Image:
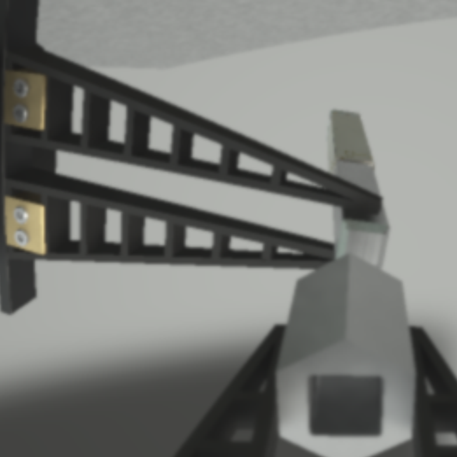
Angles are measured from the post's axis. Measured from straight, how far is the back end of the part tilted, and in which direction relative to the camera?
2°, toward the camera
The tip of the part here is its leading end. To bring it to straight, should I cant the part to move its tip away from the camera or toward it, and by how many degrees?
Tip toward the camera, 2°
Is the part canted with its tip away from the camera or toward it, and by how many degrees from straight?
Tip away from the camera, 2°
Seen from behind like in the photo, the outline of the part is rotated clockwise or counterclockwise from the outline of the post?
counterclockwise
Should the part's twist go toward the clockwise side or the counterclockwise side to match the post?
clockwise
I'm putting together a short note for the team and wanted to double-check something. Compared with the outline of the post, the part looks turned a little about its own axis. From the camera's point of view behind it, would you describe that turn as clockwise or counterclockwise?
Counterclockwise
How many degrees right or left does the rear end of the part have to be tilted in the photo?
3° right.
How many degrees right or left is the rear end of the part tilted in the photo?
3° left.
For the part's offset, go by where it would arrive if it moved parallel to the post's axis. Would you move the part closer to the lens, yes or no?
Yes
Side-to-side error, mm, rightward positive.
-5.1 mm
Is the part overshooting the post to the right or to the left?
left
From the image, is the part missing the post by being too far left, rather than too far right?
Yes
